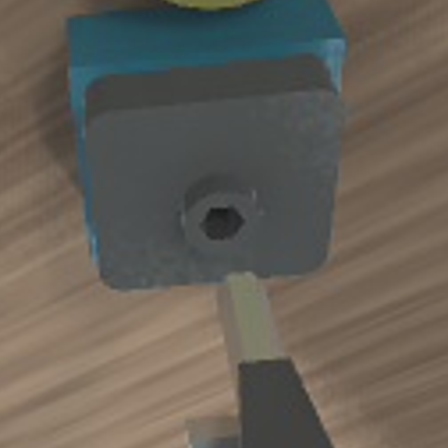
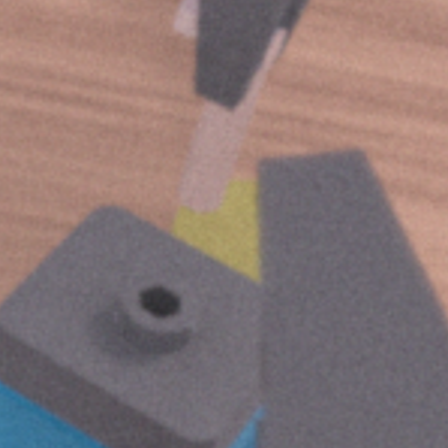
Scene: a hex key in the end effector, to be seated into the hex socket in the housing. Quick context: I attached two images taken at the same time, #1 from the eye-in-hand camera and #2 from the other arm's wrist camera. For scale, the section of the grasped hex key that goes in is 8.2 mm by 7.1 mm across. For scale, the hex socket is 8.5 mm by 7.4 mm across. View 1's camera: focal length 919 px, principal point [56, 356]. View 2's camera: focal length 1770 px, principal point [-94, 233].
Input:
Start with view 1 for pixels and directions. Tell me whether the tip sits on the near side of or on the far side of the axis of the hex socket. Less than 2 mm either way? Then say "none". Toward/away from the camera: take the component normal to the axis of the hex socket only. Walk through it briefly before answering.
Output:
View 1: tip at [239, 288], hex socket at [222, 223]
View 2: tip at [197, 200], hex socket at [160, 302]
Let g be the gap along the axis, d the offset away from view 1's camera, and s the offset to the right in view 1
s ≈ 0.6 mm
In view 1 it looks 11.1 mm out along the axis: 0.62 g + 0.78 d = 11.1
In view 2 it looks 18.6 mm out along the axis: 0.71 g - 0.69 d - 0.09 s = 18.6
Solving: g = 22.6 mm, d = -3.8 mm
Final answer: near side
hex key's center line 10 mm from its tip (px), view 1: [248, 327]
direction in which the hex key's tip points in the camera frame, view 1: [0.00, -0.68, 0.74]
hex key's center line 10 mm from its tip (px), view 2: [212, 155]
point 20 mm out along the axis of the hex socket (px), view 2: [184, 221]
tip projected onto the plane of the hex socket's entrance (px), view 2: [169, 290]
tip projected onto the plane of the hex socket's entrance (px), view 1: [221, 207]

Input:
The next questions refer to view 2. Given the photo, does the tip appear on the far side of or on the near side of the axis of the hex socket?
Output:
far side

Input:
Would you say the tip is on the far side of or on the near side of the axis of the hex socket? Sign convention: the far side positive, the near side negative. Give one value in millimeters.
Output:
3.6
